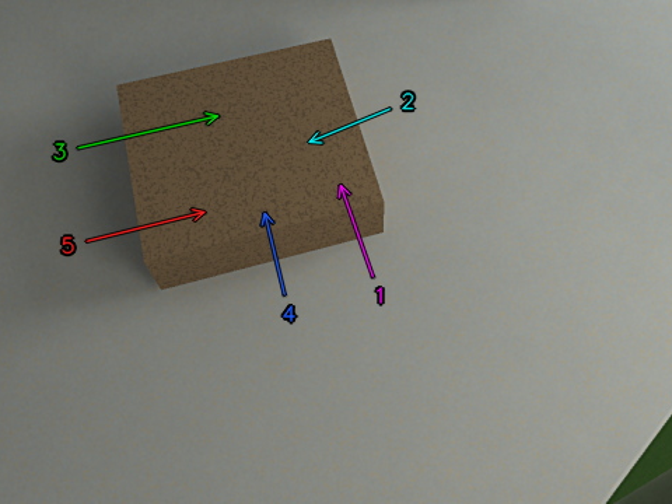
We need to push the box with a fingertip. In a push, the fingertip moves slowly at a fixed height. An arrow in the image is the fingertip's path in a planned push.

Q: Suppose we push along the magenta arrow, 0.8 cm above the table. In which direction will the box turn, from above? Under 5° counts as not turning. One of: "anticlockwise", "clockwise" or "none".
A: anticlockwise
